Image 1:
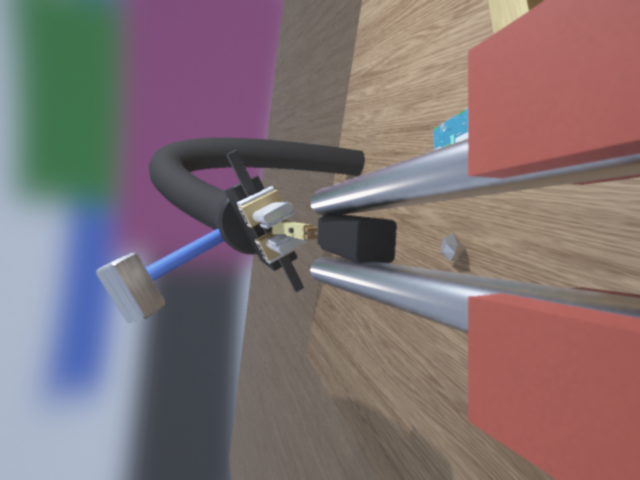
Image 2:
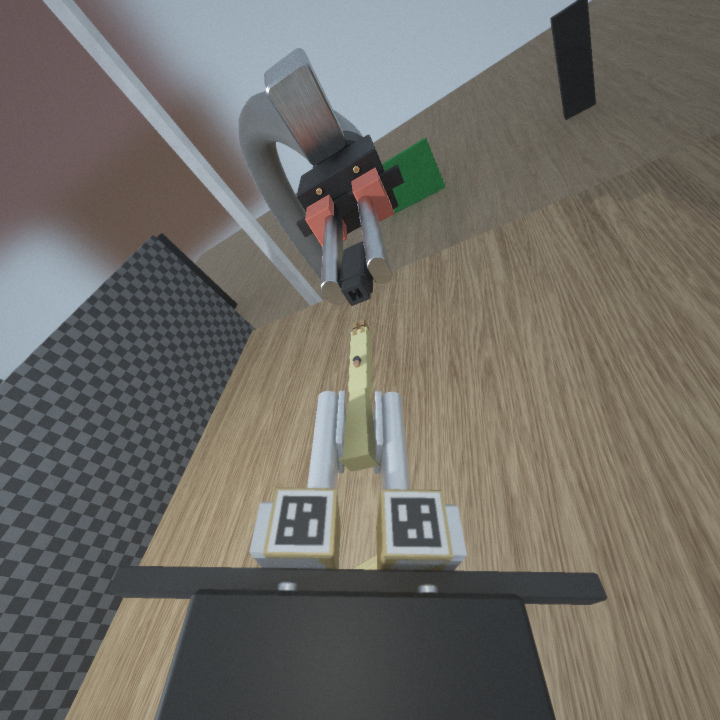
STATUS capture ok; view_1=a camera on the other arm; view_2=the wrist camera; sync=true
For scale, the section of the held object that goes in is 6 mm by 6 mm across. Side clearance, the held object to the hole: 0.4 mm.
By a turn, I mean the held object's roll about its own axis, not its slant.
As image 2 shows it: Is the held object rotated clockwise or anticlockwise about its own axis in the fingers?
anticlockwise
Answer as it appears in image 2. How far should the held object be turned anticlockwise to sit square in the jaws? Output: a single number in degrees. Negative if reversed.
-26
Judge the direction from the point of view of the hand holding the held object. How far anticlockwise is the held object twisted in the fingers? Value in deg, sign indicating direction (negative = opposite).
26
